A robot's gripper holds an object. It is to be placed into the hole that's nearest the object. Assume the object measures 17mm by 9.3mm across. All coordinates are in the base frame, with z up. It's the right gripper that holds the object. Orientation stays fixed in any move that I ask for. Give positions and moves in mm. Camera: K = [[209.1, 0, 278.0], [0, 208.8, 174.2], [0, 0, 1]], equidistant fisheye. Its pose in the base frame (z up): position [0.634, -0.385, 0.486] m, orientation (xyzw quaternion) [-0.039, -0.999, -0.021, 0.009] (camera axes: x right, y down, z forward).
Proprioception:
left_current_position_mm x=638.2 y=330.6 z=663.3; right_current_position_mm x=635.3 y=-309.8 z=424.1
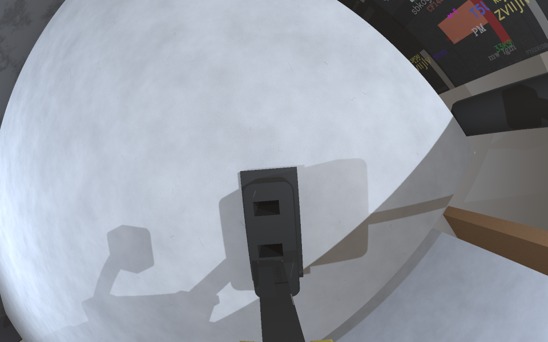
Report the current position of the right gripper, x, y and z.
x=635.3 y=-309.8 z=424.1
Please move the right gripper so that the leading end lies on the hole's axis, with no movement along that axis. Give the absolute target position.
x=634.7 y=-317.5 z=424.1
